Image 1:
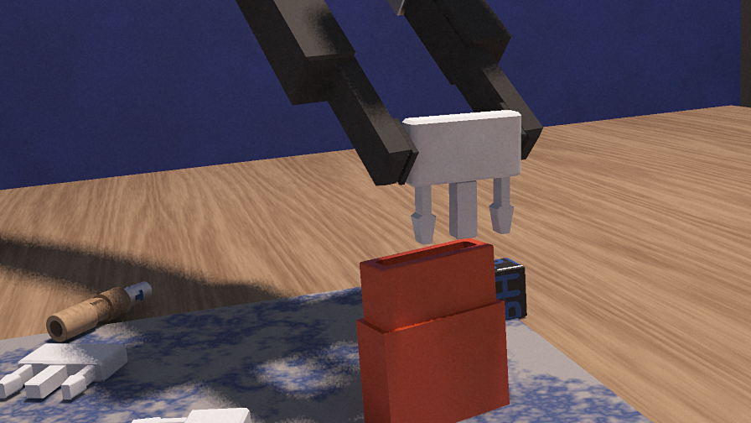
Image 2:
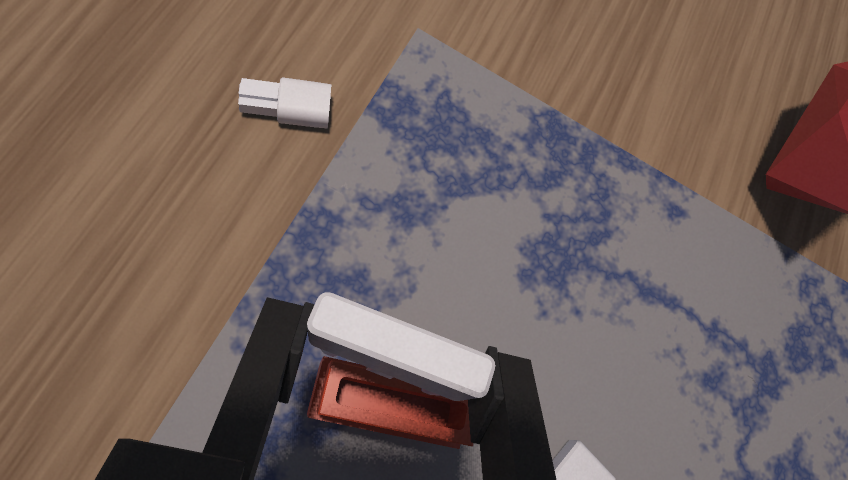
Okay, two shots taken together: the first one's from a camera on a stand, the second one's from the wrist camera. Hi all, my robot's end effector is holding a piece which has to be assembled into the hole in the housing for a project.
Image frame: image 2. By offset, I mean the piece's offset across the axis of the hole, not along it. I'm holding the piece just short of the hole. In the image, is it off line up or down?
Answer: up

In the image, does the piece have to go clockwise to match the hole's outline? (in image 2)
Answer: No.

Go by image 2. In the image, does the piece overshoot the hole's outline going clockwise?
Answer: Yes.

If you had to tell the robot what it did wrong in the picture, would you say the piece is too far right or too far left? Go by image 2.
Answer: I'd say it's too far left.

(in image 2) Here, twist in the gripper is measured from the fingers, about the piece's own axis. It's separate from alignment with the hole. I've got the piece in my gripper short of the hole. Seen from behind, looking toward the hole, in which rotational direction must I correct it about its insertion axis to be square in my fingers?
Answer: Counter-clockwise

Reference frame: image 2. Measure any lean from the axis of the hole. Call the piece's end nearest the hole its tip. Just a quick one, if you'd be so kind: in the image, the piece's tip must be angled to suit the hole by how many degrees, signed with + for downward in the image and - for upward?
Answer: -2°
